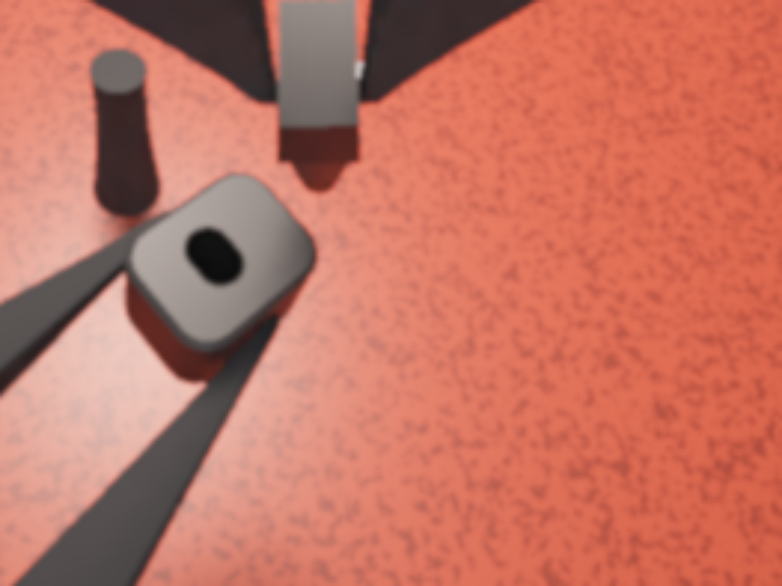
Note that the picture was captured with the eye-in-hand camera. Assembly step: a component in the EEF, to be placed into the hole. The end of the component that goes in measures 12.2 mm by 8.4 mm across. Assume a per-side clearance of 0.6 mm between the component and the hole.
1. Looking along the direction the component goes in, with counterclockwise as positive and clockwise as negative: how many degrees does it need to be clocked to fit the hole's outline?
41.2°

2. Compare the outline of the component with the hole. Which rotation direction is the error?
Clockwise

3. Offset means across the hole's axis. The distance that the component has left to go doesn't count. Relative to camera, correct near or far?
Near

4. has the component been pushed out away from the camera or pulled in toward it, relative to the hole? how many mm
pushed out away from the camera, 26.4 mm

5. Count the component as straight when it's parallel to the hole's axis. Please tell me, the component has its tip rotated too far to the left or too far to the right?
Too far to the right.

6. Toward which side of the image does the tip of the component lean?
Right

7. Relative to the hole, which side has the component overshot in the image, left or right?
Right

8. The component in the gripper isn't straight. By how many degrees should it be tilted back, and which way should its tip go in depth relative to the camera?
19.0°, tip toward the camera

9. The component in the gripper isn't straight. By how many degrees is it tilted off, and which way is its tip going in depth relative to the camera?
19.0°, tip away from the camera

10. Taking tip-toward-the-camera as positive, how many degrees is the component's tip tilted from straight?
-19.0 degrees
